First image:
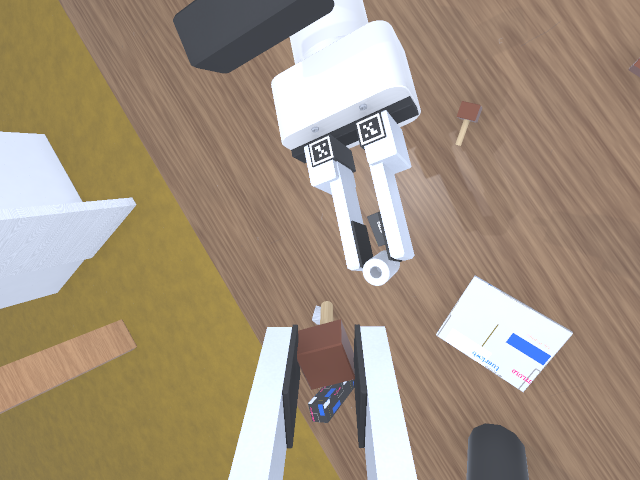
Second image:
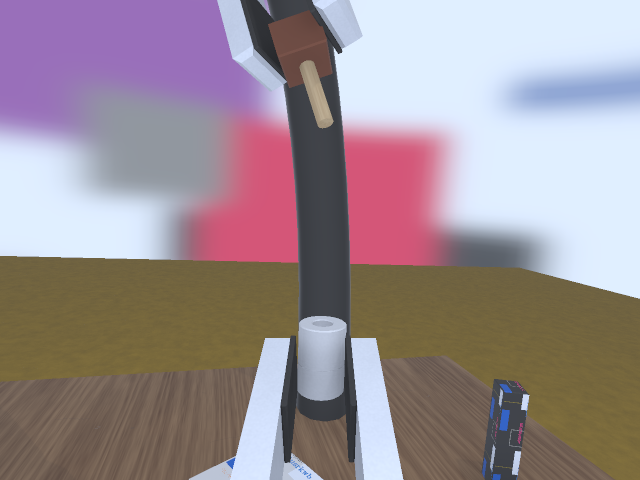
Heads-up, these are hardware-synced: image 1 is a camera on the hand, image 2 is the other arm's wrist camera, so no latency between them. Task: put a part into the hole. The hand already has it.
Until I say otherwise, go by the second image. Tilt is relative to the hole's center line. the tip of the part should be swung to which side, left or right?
left
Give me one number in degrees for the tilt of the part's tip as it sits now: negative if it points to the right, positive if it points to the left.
-18°
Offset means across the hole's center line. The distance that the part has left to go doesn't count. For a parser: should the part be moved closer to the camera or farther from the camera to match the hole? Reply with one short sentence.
It should be moved farther from the camera.
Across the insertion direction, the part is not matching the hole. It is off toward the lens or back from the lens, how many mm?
Toward the lens, 3.1 mm.
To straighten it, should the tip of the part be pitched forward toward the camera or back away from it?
The tip should be pitched back away from the camera.
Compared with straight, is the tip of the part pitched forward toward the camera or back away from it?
The tip is pitched forward toward the camera.
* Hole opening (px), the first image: (375, 272)
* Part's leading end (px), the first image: (327, 306)
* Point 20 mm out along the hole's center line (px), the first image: (363, 282)
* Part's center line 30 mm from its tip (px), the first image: (326, 356)
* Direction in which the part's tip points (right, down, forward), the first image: [0.00, -0.41, 0.91]
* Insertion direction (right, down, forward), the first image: [0.42, -0.19, 0.89]
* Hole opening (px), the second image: (322, 323)
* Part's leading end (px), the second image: (325, 123)
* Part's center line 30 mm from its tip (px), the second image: (301, 47)
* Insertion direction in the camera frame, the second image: [-0.04, 0.99, 0.11]
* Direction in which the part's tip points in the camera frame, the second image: [0.28, 0.93, -0.24]
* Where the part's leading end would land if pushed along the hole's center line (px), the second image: (318, 325)
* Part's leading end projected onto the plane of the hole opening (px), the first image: (376, 266)
